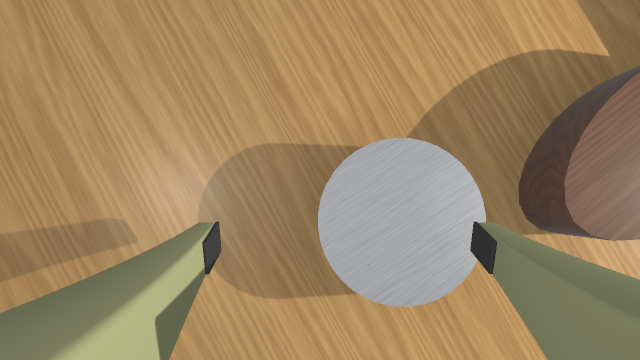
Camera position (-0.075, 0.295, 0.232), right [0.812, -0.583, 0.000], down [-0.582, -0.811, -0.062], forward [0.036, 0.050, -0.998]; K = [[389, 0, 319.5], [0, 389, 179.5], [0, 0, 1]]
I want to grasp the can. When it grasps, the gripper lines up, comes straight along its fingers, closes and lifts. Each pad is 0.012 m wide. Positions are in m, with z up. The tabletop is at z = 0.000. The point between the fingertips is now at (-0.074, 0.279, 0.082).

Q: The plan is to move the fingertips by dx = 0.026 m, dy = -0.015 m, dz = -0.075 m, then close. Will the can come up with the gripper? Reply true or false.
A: true

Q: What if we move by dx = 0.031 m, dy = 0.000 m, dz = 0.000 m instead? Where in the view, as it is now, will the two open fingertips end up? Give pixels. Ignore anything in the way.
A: (285, 189) and (535, 189)

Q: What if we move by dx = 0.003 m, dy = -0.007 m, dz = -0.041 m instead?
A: (255, 237) and (452, 237)
